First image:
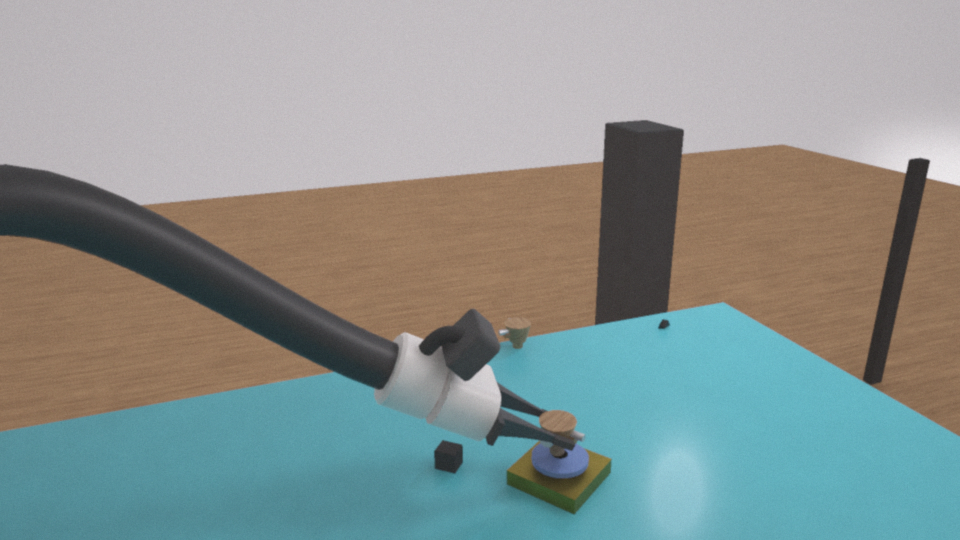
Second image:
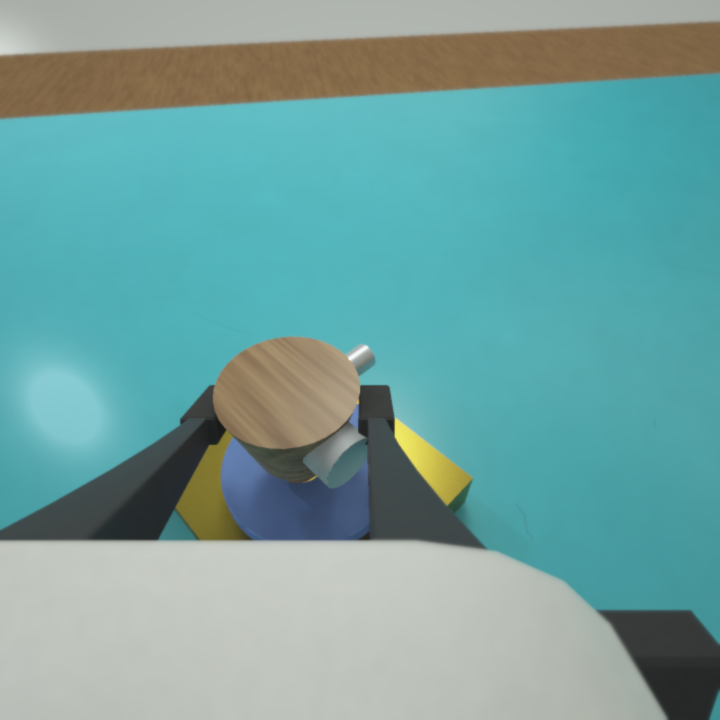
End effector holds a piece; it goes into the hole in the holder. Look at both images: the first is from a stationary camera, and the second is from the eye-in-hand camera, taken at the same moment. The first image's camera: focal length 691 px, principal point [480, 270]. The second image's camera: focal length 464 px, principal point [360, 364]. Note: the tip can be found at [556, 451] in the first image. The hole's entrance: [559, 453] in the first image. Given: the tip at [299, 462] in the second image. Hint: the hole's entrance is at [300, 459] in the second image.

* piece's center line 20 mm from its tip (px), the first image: [557, 433]
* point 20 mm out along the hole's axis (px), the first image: [560, 435]
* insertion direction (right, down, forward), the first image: [0.01, 0.93, 0.36]
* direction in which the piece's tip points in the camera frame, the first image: [0.02, 0.93, 0.37]
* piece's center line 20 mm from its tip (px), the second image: [292, 422]
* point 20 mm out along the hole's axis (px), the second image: [293, 419]
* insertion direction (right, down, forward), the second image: [0.00, 0.69, 0.73]
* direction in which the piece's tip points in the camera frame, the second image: [-0.02, 0.68, 0.73]
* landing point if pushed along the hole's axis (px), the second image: [299, 467]
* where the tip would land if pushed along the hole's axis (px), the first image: [556, 453]
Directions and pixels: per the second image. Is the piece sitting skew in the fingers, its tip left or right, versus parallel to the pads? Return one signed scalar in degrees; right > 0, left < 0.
-1.0
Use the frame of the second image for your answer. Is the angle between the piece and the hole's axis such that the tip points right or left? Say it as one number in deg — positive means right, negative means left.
-0.9
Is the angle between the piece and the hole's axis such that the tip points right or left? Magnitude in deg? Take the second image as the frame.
left, 0.9°
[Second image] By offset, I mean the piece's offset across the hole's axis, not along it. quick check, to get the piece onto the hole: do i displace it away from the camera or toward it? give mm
away from the camera, 2.6 mm
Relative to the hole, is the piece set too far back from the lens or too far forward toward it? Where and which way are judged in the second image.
Too far forward toward the lens, 2.6 mm.
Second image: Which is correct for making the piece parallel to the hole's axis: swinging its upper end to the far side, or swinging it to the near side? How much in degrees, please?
far side, 0.8°
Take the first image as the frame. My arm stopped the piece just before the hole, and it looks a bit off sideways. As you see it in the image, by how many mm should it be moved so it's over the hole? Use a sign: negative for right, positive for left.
-2.6 mm
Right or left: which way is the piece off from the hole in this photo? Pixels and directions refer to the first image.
It's off to the left.
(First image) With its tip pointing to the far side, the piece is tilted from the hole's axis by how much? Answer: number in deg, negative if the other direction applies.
+1.1
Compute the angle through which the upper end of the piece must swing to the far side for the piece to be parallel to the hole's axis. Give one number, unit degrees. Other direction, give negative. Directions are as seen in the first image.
+1.1
